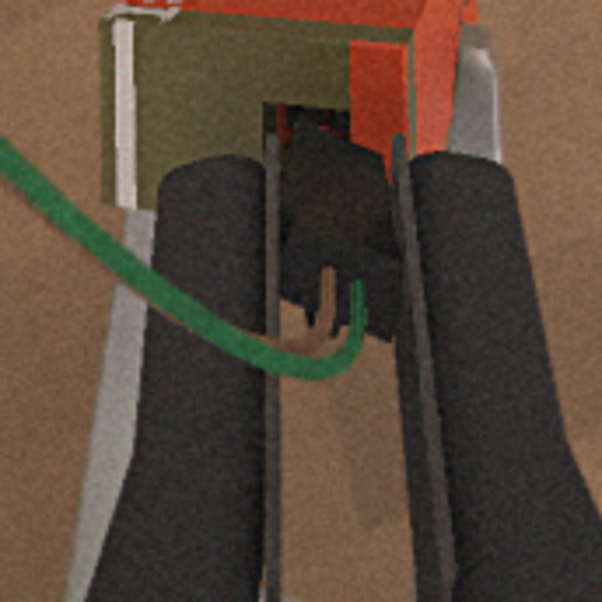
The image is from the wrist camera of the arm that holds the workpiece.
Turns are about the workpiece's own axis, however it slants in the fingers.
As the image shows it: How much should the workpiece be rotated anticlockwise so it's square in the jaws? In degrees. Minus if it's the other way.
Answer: 22.6
